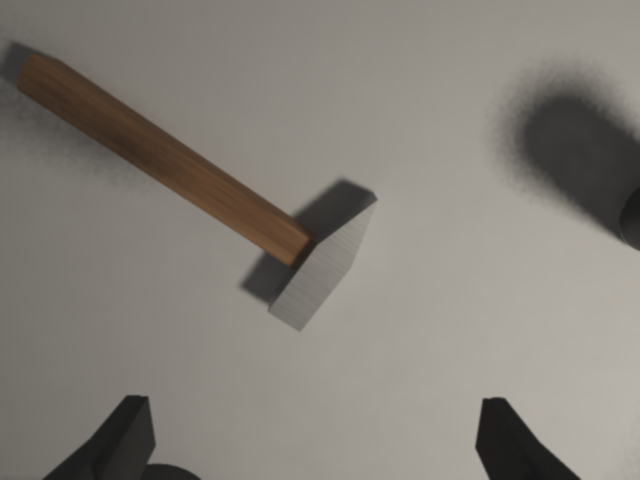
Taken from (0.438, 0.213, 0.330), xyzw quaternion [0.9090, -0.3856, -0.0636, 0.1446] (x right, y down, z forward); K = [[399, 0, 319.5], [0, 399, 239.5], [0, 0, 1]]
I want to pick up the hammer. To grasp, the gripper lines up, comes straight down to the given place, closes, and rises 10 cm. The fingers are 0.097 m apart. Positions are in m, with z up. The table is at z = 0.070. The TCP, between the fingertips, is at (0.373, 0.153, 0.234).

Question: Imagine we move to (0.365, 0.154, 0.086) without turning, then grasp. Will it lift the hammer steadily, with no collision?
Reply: Yes

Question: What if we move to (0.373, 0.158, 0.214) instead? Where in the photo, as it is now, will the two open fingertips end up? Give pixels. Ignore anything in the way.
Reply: (166, 369) and (448, 371)

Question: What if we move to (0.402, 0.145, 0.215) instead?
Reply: (250, 340) and (541, 342)
